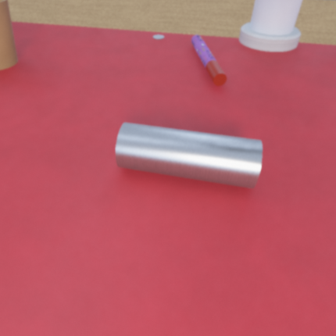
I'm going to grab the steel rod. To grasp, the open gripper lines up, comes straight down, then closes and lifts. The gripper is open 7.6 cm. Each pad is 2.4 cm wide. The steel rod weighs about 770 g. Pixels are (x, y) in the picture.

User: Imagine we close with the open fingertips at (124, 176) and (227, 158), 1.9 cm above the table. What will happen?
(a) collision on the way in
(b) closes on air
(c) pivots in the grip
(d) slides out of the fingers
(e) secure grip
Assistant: a
